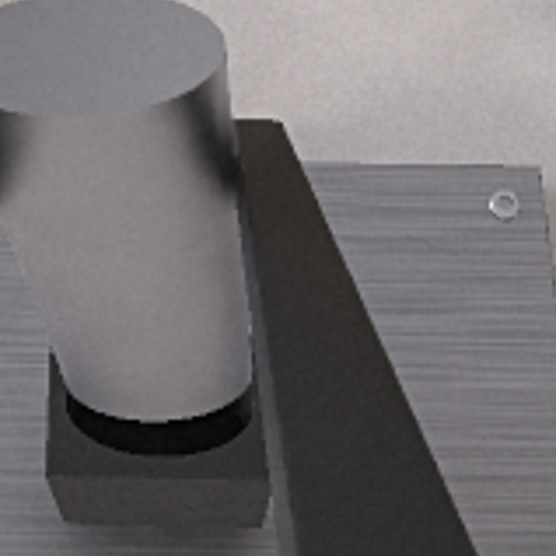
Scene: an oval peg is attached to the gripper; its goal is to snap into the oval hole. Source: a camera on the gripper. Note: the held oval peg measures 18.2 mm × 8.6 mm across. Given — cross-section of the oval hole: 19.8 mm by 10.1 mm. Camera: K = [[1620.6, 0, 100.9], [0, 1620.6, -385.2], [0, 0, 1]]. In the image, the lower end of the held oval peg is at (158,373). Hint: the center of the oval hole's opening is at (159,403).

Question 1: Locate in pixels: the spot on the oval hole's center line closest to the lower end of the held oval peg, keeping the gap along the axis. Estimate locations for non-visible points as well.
(158,369)
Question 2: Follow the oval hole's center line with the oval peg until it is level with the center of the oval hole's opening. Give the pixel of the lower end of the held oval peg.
(160,406)
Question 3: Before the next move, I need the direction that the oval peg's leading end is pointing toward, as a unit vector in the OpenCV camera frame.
[0.10, 0.64, 0.76]
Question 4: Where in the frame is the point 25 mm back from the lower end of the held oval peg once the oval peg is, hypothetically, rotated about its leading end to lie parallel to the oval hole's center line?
(155,309)
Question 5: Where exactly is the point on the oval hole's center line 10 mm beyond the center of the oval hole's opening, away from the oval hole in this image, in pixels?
(158,383)
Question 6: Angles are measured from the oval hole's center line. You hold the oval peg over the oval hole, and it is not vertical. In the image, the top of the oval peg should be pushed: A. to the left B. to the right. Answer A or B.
B
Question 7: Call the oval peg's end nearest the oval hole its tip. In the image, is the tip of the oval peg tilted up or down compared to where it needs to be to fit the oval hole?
down
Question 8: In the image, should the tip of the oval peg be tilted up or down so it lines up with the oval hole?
up
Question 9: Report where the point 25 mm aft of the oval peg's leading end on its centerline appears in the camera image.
(138,288)
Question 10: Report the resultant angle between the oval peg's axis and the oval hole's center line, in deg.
5
